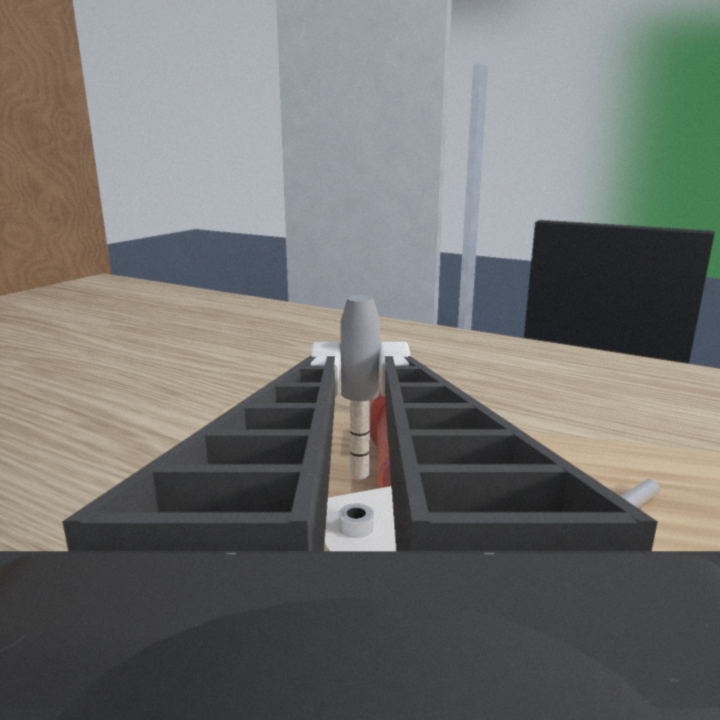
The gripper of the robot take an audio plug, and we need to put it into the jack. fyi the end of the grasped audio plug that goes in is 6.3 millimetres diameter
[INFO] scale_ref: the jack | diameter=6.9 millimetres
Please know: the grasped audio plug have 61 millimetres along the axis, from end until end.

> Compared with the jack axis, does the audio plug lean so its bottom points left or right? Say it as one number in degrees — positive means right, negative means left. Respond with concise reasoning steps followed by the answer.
Bottom at (359, 476)
50 mm back along its center line: (360, 333)
If it were straight, that would be at (359, 333)
The difference has a component of 0.9 px right
At about 3.26 px/mm, that's 0.9 / 3.26 = 0.3 mm
Its top leans asin(0.3 / 50) = 0° that way
Answer: 0
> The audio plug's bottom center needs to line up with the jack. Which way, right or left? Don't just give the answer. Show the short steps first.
Bottom at (359, 476), jack at (356, 513)
Gap along the axis ≈ 14.6 mm
Pushed straight in, it lands at (359, 513)
Its miss has a component of 3.1 px right
Scale that way ≈ 2.91 px/mm
Offset = 3.1 / 2.91 = 1.1 mm
Answer: Left
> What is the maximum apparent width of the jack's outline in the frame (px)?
20
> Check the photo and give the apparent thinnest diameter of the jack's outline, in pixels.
11
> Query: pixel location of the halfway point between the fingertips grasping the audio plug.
(360, 357)
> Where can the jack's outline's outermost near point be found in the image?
(356, 518)
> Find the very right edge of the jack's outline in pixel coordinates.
(366, 513)
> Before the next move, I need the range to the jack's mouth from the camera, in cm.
21.6 cm
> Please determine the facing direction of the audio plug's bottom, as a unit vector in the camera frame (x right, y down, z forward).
[-0.01, 0.94, 0.34]
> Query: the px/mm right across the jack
2.9
